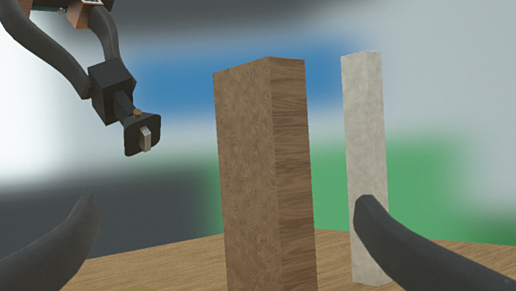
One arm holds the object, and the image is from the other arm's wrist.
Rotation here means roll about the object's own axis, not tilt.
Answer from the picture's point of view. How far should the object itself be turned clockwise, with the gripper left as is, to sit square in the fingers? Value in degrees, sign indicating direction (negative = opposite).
22
